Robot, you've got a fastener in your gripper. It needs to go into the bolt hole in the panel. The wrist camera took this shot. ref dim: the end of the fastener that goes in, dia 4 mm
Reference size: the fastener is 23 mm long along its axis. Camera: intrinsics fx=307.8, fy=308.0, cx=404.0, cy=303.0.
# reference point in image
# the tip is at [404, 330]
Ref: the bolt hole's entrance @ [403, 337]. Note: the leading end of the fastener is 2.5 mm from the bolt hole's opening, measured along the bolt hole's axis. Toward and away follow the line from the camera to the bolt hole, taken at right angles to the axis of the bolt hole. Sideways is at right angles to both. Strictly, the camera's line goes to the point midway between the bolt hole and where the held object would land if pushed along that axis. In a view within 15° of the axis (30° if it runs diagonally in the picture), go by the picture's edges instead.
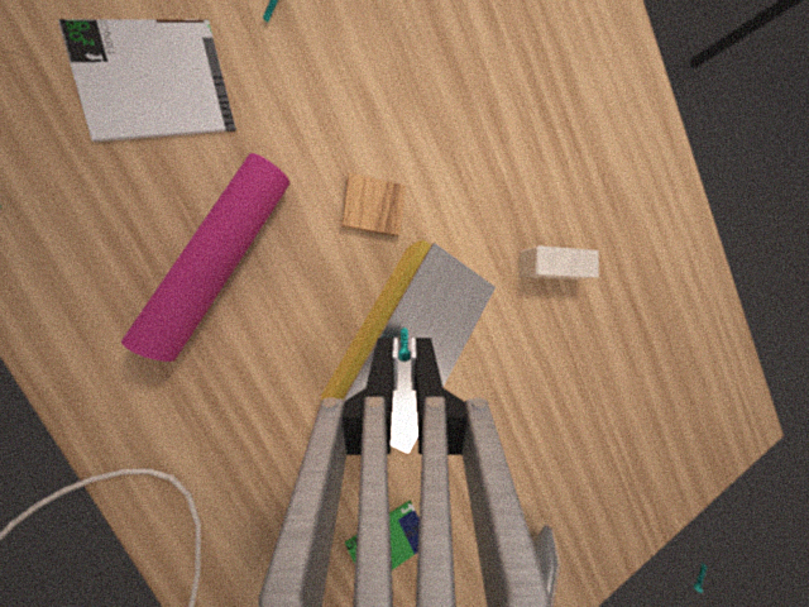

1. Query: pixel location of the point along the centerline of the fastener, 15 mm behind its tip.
[404, 347]

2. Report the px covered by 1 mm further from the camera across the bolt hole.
1.7

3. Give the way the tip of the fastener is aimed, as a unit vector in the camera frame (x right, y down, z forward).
[0.00, -0.47, 0.88]

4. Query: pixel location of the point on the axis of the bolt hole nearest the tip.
[405, 338]

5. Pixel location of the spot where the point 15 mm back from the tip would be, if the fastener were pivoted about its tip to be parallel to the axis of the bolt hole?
[414, 334]

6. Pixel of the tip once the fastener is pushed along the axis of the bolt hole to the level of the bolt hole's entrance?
[403, 330]

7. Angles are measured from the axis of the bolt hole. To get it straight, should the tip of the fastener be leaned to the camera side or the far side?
Lean it 6° to the camera side.

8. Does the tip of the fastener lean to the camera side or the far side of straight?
It leans to the far side, by 6°.

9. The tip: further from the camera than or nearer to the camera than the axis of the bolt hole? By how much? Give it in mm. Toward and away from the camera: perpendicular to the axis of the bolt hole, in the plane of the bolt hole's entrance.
2.2 mm nearer

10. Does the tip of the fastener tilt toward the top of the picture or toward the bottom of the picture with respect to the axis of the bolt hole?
Up

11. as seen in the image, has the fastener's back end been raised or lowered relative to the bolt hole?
it's been lowered.
